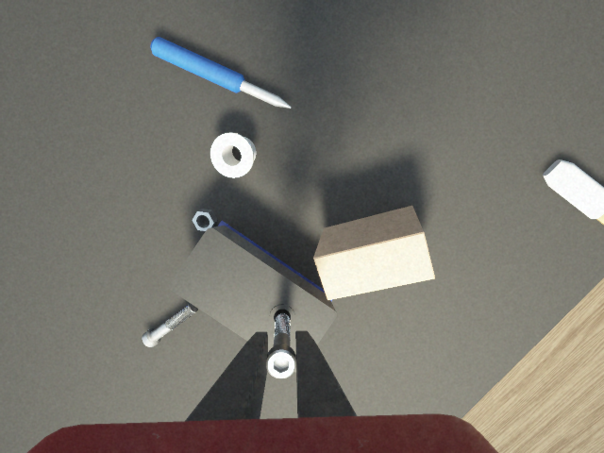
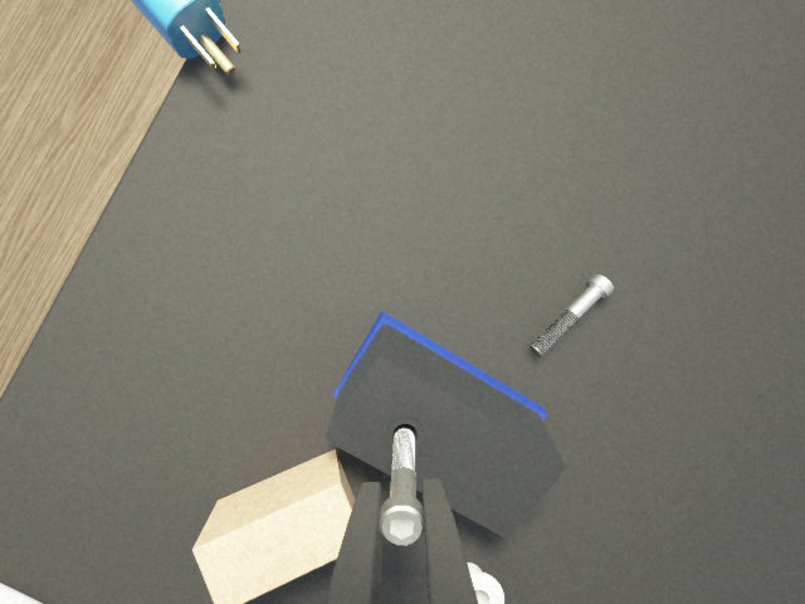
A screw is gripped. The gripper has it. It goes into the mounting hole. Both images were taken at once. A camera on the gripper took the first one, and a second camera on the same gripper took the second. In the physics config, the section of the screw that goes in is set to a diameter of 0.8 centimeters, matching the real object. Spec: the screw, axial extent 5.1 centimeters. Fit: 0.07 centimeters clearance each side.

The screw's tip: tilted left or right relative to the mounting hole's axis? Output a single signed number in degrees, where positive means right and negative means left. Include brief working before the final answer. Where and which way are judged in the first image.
Tip at (282, 320)
50 mm back along its center line: (281, 364)
If it were straight, that would be at (280, 356)
The difference has a component of 1.5 px right
At about 2.45 px/mm, that's 1.5 / 2.45 = 0.6 mm
Its rear end leans asin(0.6 / 50) = 1° that way, so its tip points left
Answer: -1

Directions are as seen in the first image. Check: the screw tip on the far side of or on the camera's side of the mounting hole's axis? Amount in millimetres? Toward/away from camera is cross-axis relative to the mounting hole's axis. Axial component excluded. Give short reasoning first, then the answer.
The first image: tip at (282, 320), mounting hole at (282, 317)
The second image: tip at (404, 437), mounting hole at (405, 435)
Let g be the gap along the axis, d the offset away from the first image's camera, and s the offset to the right in the first image
s ≈ 0.4 mm
In the first image it looks 1.4 mm out along the axis: 0.28 g + 0.96 d = 1.4
In the second image it looks 0.9 mm out along the axis: 0.52 g - 0.86 d - 0.03 s = 0.9
Solving: g = 2.8 mm, d = 0.6 mm
Answer: 0.6 mm to the far side

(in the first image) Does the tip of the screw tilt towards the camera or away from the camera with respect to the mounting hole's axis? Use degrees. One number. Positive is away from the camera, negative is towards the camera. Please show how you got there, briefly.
If it were straight, the screw would be seen about 17° from end-on
It's seen about 20° from end-on
Its rear end leans 20 - 17 = 3° away from the camera, so its tip points towards the camera
Answer: -3
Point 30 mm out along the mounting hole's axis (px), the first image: (280, 335)
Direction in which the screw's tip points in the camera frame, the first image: [-0.04, -0.10, 0.99]
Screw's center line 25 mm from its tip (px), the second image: (403, 474)
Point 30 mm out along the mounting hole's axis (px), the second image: (405, 485)
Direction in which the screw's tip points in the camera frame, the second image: [0.02, -0.21, 0.98]
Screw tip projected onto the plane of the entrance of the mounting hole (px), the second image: (404, 433)
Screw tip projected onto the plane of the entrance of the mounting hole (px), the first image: (282, 318)

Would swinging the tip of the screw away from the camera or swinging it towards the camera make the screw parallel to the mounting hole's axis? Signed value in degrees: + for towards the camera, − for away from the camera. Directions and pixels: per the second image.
4

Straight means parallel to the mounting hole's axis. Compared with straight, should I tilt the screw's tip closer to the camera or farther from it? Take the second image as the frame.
Closer to the camera.
